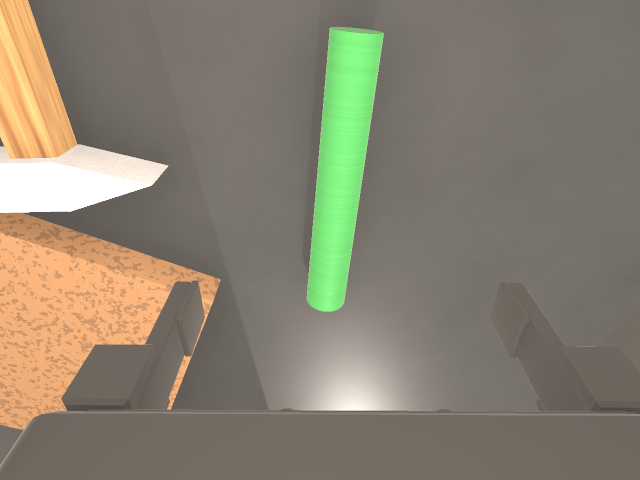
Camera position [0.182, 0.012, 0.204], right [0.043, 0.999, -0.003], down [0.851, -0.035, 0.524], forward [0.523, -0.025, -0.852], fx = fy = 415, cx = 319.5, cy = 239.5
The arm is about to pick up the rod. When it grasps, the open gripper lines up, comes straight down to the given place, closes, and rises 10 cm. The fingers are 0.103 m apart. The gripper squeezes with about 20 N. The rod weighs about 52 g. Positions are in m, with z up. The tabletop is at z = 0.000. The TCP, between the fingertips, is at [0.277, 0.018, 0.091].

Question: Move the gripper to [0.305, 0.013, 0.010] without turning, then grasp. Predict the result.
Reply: It's held firmly, and lifts cleanly.

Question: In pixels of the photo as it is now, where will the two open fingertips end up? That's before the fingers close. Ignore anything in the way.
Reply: [239, 245] and [425, 246]

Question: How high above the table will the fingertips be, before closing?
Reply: 0.010 m

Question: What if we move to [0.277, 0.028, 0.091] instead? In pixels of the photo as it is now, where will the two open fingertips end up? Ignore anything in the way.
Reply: [231, 298] and [524, 299]

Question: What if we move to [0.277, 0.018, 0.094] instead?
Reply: [200, 304] and [497, 305]

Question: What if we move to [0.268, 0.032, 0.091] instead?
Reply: [237, 278] and [540, 279]

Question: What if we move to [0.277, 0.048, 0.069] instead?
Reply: [292, 261] and [553, 262]
